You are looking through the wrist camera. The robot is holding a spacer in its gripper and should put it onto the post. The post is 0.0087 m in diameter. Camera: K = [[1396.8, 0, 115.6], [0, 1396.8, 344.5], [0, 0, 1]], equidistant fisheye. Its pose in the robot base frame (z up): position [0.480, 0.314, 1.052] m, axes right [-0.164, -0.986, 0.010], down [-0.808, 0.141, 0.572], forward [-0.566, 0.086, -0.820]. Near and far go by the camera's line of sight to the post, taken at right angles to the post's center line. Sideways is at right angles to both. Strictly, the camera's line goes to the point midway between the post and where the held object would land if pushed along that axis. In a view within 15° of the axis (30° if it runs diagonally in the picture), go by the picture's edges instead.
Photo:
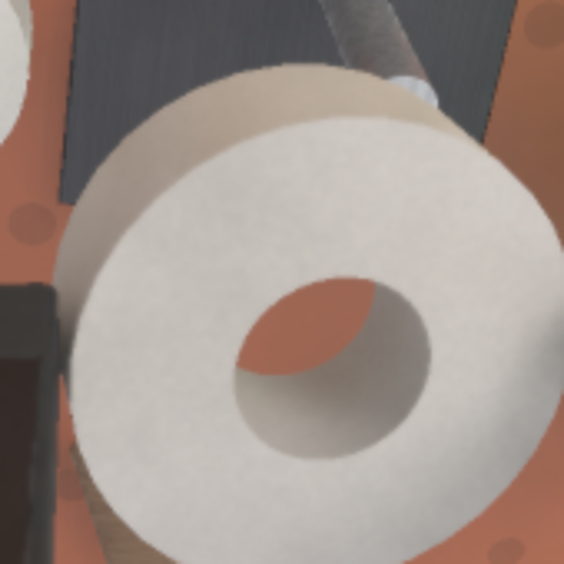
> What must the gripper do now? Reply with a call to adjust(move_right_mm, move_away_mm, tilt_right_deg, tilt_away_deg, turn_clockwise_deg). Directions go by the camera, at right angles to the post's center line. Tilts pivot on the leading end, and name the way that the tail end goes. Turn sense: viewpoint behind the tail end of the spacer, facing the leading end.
adjust(17.0, 6.4, -10, 5, 0)
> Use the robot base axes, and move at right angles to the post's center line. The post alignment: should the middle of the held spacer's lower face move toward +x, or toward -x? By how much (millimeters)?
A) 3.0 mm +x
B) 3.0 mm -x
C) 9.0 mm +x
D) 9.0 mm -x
B
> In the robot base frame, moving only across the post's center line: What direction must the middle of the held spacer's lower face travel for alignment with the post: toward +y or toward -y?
-y
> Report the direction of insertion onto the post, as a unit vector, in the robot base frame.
[0.00, 0.00, -1.00]
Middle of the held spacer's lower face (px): (287,293)
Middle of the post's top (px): (402,110)
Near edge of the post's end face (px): (392,78)
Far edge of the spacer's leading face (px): (353,473)
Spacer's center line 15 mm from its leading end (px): (332,369)
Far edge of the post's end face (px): (411,141)
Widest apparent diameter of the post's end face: 74 px
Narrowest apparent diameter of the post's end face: 65 px
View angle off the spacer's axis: 29 degrees
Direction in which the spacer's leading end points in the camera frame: [-0.14, -0.44, 0.89]
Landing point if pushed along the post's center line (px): (247,107)
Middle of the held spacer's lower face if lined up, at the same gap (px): (480,293)
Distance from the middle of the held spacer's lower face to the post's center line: 18.2 mm
